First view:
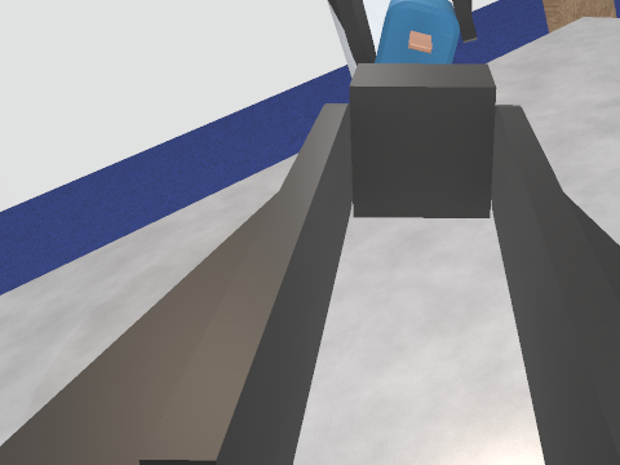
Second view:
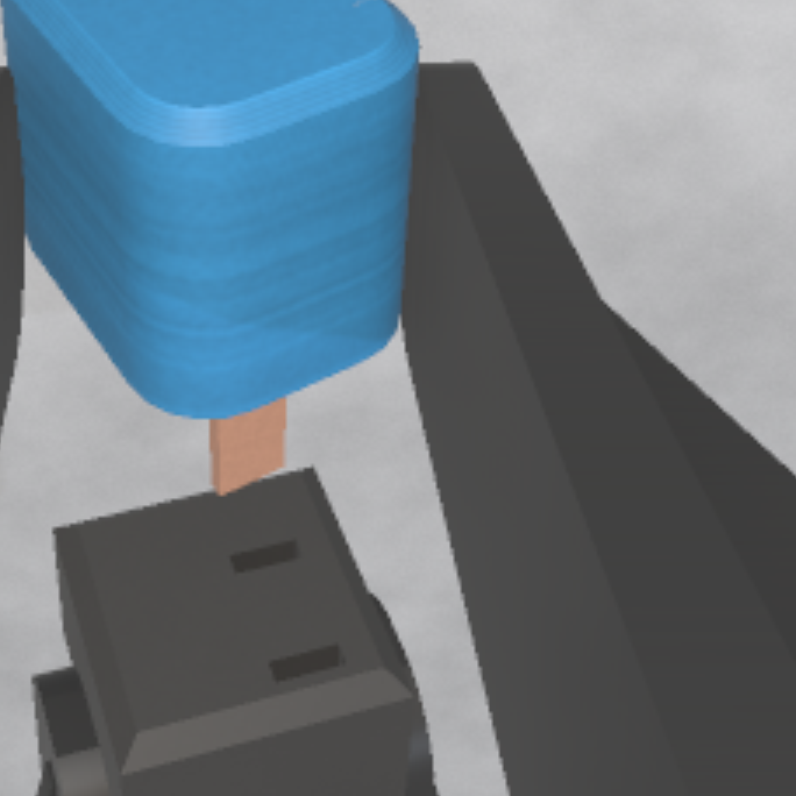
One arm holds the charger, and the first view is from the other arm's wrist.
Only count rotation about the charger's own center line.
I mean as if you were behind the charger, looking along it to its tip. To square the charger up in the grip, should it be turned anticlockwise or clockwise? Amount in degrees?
29 degrees clockwise

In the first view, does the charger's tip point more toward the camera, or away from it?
Toward

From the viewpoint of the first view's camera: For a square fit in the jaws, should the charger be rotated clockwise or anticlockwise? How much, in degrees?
29 degrees anticlockwise

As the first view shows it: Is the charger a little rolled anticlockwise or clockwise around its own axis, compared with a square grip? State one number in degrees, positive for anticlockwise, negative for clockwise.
-29
